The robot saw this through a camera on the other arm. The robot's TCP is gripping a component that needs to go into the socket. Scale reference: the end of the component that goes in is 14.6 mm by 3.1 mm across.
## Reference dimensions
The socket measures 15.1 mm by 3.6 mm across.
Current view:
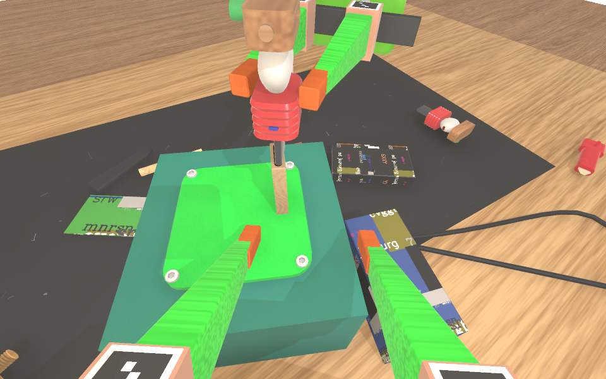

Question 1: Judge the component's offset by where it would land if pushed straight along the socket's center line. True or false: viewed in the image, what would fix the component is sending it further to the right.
False
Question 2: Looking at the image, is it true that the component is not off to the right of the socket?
No
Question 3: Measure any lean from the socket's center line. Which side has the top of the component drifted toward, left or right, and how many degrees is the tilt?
Right, 2°
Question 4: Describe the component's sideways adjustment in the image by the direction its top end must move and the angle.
Left, 2°
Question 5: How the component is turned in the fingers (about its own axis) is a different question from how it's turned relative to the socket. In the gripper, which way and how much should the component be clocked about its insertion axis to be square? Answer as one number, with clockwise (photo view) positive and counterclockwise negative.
14°
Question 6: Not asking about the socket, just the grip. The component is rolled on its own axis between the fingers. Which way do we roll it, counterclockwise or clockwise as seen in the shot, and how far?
Clockwise, 14°
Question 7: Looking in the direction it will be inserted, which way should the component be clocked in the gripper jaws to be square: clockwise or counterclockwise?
Clockwise
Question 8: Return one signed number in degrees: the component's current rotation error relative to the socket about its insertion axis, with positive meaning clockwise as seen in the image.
11
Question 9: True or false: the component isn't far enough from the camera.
True
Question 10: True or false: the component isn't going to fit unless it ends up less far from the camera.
False
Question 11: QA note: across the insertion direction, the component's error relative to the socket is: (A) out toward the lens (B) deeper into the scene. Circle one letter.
A
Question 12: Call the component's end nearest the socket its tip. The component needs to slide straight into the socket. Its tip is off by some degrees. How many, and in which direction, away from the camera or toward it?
3 degrees, toward the camera.
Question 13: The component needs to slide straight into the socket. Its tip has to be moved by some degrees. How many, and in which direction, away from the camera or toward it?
3 degrees, away from the camera.
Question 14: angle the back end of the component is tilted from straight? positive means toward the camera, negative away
-3°
